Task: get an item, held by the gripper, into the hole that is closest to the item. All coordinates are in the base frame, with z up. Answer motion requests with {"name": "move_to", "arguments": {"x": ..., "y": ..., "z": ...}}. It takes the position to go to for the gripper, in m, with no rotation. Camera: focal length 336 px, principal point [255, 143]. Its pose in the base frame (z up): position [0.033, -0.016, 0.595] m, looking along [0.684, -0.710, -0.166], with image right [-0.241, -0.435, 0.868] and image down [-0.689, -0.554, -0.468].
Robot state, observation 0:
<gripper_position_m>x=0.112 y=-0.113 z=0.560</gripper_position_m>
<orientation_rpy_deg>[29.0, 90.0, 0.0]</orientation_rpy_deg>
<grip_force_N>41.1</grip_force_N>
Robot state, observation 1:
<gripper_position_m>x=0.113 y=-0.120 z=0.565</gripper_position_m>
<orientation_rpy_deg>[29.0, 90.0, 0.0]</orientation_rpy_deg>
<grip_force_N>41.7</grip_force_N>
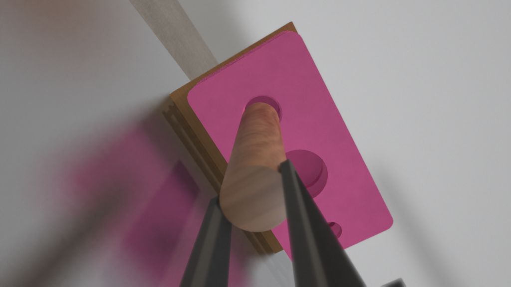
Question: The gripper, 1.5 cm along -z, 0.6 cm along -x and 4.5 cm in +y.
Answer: {"name": "move_to", "arguments": {"x": 0.107, "y": -0.075, "z": 0.550}}
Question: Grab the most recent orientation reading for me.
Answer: [29.0, 90.0, 0.0]
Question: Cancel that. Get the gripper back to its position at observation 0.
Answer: {"name": "move_to", "arguments": {"x": 0.112, "y": -0.113, "z": 0.560}}
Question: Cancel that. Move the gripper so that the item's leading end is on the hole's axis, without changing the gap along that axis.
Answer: {"name": "move_to", "arguments": {"x": 0.112, "y": -0.122, "z": 0.566}}
